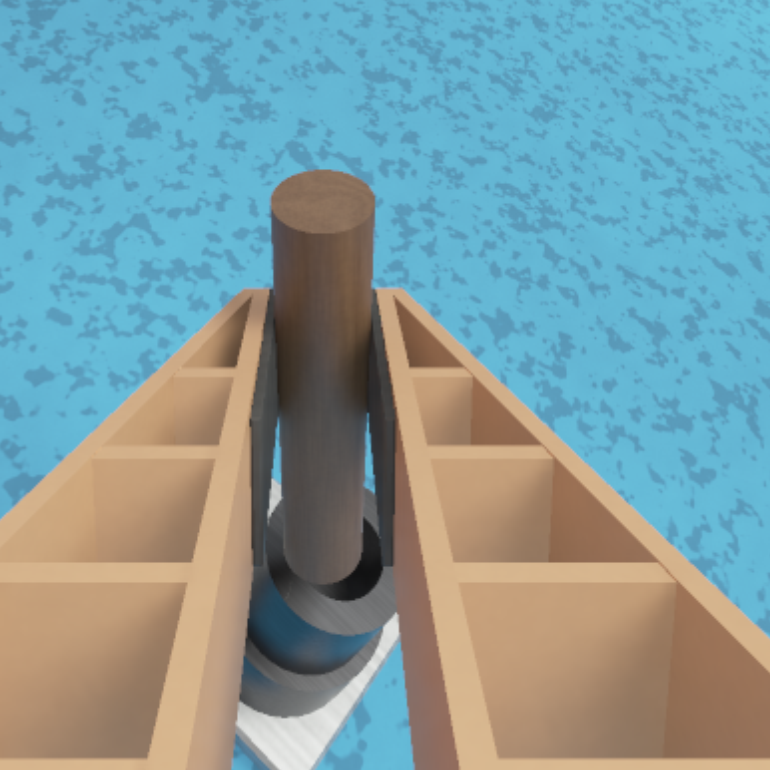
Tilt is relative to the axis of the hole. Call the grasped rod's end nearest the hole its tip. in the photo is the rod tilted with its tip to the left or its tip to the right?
right

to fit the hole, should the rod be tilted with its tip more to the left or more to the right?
left

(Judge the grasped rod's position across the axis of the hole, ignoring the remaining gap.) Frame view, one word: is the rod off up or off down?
down

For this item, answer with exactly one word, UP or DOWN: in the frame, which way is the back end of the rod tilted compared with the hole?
UP

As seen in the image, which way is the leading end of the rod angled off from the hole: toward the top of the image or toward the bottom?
bottom

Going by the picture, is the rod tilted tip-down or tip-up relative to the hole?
tip-down

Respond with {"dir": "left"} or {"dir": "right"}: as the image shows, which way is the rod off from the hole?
{"dir": "left"}
